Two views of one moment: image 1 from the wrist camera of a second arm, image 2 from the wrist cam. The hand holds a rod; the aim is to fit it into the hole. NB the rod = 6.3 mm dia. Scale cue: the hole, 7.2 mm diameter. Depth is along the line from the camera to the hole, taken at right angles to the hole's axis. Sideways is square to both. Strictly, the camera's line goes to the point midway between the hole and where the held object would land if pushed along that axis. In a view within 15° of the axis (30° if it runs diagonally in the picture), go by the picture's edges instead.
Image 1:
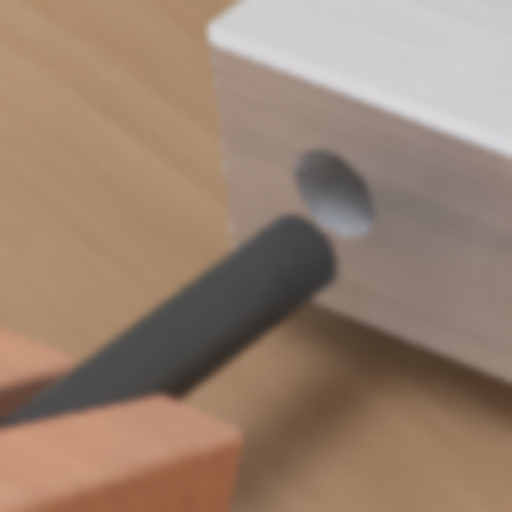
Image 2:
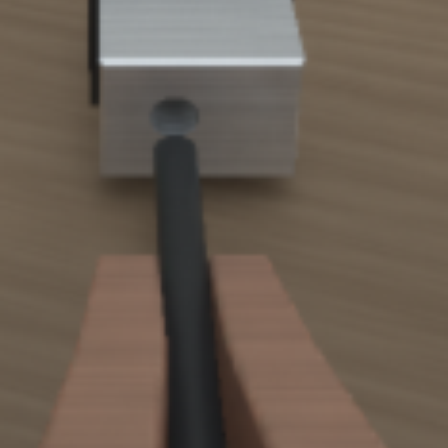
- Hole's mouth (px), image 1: [334, 192]
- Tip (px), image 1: [308, 247]
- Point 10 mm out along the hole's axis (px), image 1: [248, 261]
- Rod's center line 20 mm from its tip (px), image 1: [131, 381]
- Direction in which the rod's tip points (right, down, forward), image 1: [0.51, -0.53, 0.68]
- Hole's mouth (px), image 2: [174, 117]
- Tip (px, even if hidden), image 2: [174, 149]
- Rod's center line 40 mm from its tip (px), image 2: [192, 388]
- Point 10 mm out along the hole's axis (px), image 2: [177, 167]
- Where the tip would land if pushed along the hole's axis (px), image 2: [173, 133]
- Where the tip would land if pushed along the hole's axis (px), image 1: [336, 225]
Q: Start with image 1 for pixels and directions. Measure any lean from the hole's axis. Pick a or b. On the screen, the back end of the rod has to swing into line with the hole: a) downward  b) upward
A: a
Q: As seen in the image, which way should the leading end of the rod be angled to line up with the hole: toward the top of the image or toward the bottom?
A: top
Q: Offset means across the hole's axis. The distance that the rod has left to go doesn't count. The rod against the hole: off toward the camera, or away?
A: away
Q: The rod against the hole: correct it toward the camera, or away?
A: toward the camera
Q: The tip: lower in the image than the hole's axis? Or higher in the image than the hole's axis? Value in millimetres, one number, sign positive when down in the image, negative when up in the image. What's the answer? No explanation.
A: +1.9
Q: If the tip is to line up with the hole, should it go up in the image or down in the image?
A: Up
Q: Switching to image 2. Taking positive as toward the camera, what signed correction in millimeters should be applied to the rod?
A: +2.9 mm
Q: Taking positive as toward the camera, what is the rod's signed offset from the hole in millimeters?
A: -2.9 mm
